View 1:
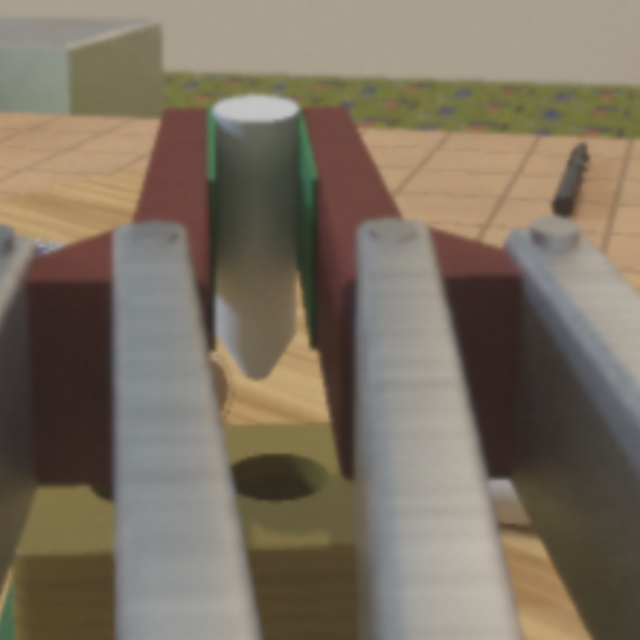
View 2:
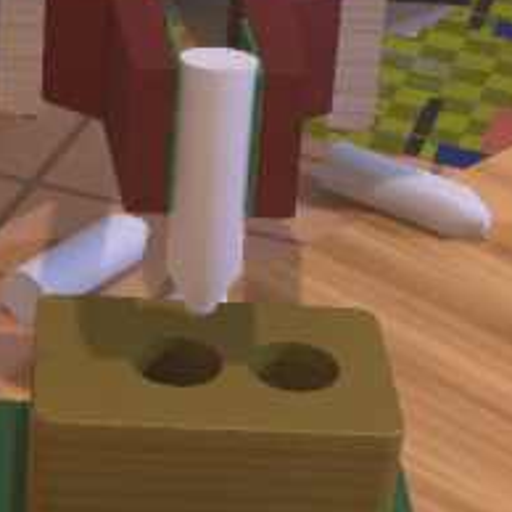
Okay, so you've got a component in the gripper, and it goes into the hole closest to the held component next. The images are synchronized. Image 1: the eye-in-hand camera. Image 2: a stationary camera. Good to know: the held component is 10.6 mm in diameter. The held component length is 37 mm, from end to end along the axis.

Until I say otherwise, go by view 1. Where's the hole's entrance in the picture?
[276, 476]

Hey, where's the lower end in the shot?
[256, 373]

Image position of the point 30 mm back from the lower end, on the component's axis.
[256, 160]

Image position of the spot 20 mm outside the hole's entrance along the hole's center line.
[273, 328]

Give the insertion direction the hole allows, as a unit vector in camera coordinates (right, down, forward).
[0.02, 0.99, 0.12]

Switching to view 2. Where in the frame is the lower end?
[200, 308]

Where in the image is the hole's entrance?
[176, 361]

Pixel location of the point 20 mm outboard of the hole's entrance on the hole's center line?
[188, 242]

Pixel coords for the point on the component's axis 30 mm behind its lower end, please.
[215, 107]

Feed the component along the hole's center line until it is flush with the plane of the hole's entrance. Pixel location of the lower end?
[192, 380]

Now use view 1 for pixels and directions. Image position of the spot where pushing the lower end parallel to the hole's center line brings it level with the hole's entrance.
[258, 460]

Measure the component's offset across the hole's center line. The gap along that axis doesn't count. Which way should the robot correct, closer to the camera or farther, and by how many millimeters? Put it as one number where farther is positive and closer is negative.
-4.9 mm

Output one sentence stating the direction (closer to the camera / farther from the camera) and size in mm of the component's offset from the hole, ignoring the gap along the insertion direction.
The component is 4.9 mm farther from the camera.

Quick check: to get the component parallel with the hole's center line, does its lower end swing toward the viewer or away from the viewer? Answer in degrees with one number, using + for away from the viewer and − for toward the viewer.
-7

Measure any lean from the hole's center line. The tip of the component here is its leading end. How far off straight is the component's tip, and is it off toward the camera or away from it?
7°, away from the camera

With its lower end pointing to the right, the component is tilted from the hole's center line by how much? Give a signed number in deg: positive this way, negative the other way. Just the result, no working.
-1

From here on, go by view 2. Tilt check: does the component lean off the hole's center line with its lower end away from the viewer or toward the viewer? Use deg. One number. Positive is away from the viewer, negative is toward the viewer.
-7

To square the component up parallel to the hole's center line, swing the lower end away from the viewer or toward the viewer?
away
